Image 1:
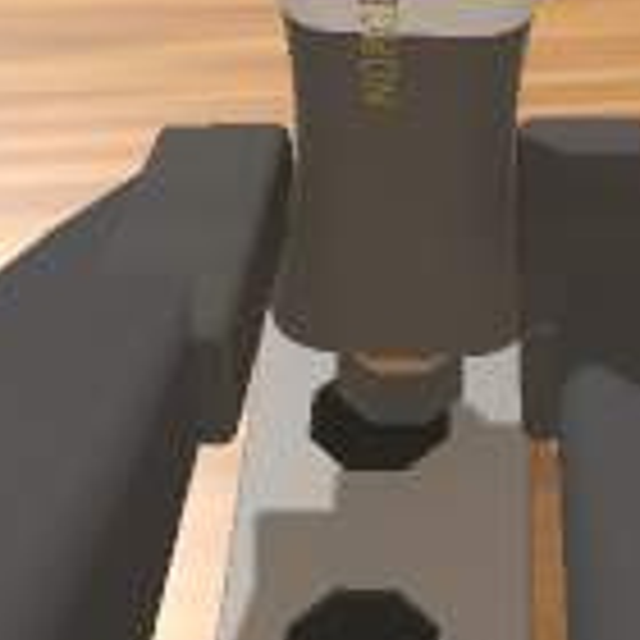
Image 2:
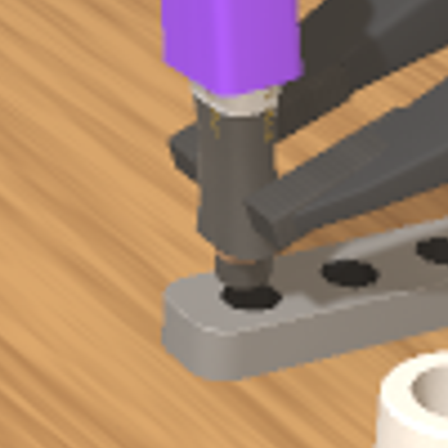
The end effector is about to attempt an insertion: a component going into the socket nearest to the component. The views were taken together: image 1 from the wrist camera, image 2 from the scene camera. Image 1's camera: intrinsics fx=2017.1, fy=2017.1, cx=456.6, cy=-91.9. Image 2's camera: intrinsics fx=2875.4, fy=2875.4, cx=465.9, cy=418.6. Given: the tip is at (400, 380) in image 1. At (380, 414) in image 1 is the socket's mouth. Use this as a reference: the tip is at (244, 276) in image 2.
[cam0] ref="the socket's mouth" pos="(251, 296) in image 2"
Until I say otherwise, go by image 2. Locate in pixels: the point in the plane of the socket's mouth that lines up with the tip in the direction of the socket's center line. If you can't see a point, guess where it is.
(243, 292)
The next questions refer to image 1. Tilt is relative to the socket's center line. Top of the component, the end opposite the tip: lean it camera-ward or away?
Camera-ward
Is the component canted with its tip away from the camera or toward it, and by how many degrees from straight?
Tip toward the camera, 4°
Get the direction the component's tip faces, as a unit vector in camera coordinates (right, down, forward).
[-0.03, 0.86, 0.51]
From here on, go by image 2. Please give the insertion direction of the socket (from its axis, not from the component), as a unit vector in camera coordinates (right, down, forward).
[-0.09, 0.85, 0.51]
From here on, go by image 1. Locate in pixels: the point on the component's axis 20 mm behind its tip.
(404, 180)
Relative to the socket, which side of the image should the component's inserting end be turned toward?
Right
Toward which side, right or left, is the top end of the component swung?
right
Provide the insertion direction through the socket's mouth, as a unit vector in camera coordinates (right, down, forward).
[0.04, 0.82, 0.58]
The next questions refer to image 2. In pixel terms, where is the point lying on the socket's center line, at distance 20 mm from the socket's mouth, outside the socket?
(257, 201)
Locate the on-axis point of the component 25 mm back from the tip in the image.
(237, 155)
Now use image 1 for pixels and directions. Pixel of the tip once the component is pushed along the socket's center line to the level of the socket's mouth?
(403, 409)
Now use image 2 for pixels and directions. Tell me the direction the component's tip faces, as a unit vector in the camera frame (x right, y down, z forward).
[0.01, 0.86, 0.51]
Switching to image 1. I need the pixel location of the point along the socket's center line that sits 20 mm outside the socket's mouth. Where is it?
(364, 234)
